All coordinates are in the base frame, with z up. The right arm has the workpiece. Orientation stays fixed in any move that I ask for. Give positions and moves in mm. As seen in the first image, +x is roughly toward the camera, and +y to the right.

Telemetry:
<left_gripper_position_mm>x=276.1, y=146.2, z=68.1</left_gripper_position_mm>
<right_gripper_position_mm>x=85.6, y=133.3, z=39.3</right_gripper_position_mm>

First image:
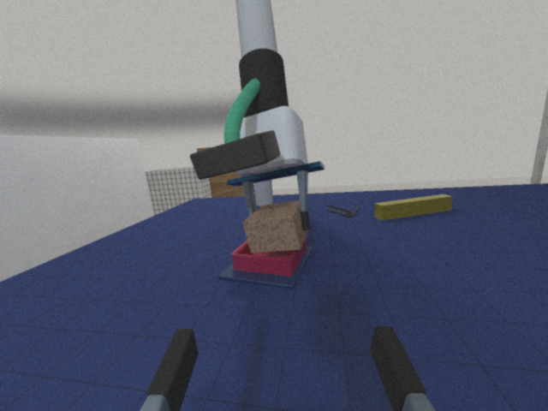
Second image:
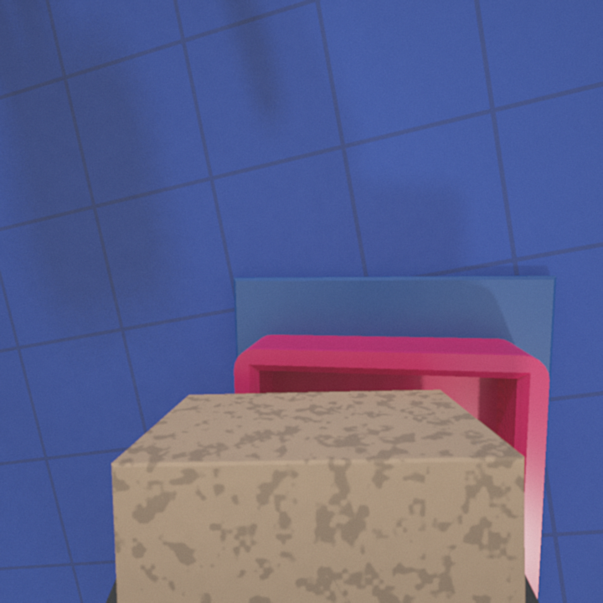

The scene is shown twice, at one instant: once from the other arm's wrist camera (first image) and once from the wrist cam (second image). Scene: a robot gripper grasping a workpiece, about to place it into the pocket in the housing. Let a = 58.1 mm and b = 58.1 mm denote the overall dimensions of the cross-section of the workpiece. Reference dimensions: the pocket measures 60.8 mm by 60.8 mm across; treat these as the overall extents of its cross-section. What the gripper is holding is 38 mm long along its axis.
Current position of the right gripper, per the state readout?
x=85.6, y=133.3, z=39.3
